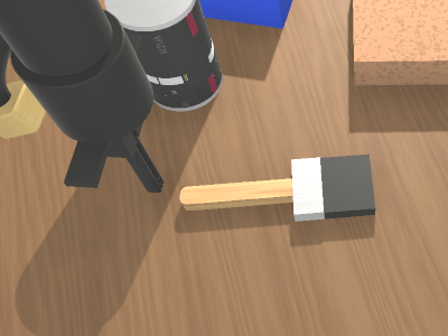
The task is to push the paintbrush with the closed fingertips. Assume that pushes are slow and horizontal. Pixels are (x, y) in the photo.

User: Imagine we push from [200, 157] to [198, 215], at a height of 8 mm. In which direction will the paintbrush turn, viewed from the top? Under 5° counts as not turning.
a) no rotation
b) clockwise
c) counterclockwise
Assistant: c
